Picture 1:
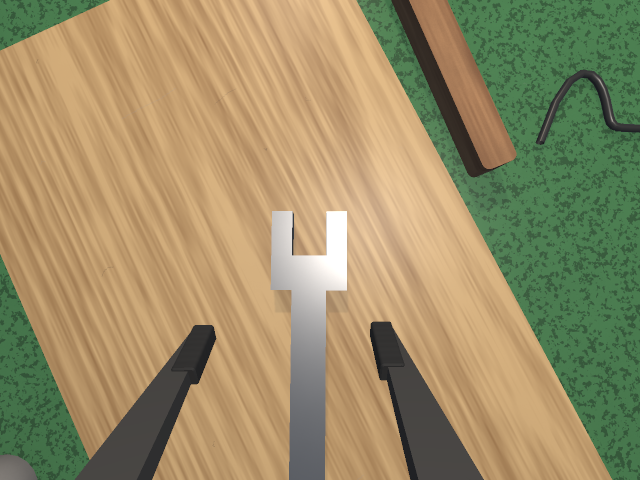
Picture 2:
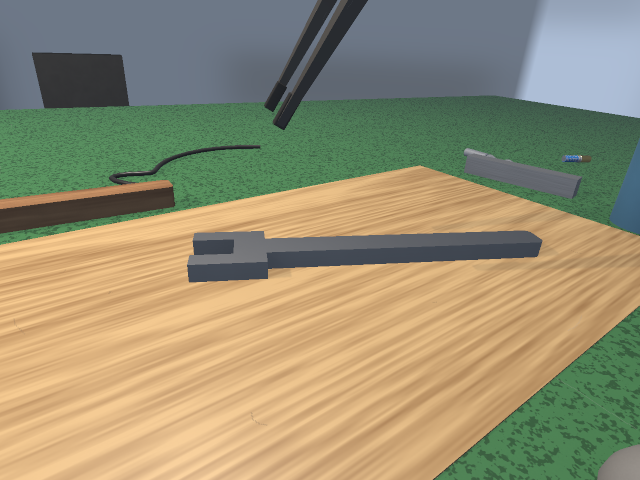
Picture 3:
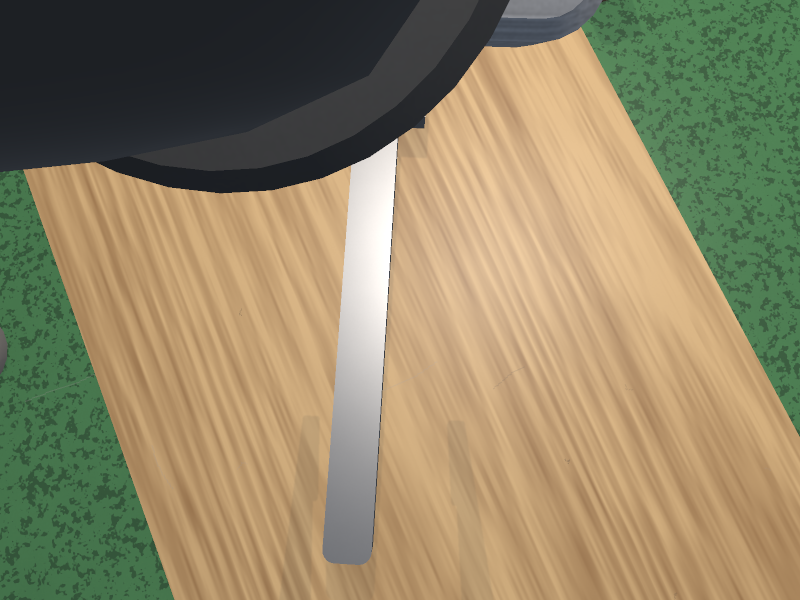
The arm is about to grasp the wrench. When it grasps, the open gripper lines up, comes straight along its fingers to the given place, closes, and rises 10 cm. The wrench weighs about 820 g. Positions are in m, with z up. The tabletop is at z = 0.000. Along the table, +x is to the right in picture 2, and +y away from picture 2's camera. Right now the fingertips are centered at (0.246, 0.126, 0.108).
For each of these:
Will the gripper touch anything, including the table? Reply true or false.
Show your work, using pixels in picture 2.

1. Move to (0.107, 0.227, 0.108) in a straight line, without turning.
Path of the gripper's tip: (272, 116) to (122, 89)
Height above the table: 0.108 m to 0.108 m
Nothing is in the way.
Answer: false
